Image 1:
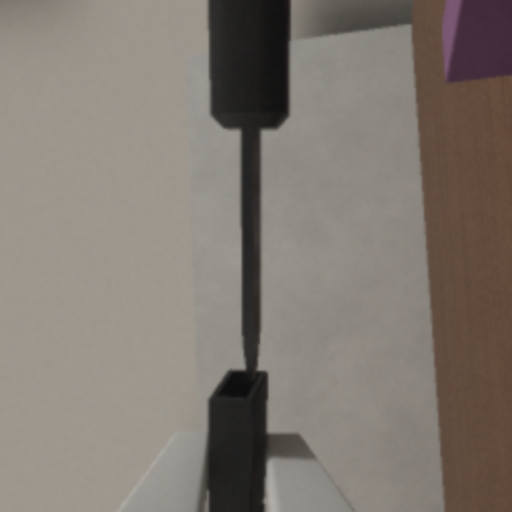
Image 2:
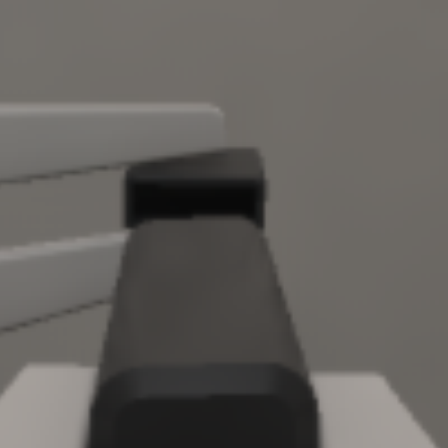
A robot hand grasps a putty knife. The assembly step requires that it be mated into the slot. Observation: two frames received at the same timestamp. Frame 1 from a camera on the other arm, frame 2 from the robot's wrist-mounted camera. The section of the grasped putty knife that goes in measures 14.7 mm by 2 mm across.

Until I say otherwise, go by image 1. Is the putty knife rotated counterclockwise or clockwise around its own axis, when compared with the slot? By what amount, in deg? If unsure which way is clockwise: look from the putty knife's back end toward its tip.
counterclockwise, 3°
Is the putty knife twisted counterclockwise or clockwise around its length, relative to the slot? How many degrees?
counterclockwise, 3°
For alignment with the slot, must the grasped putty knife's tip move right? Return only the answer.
no
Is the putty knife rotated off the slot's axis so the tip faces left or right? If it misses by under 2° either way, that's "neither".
neither
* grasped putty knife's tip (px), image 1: (252, 376)
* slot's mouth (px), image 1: (239, 383)
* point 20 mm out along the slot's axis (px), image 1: (241, 272)
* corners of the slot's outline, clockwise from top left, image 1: (233, 370), (261, 371), (247, 398), (216, 396)
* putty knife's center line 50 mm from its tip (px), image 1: (250, 75)
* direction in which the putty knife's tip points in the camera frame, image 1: [0.01, 0.94, 0.33]
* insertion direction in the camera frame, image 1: [-0.01, 0.94, 0.35]
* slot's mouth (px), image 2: (194, 203)
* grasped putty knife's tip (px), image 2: (193, 220)
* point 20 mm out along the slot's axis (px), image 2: (193, 225)
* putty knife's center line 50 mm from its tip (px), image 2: (196, 276)
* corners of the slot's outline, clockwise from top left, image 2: (132, 184), (256, 186), (255, 223), (132, 221)
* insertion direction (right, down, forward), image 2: [0.01, -0.26, 0.96]
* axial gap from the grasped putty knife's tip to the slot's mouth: 1 mm
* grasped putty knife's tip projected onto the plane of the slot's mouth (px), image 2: (193, 219)
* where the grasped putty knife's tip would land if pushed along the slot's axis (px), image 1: (252, 384)
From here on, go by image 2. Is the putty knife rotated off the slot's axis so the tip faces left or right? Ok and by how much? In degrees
left, 1°
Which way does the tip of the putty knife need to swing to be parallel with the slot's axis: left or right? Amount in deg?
right, 1°
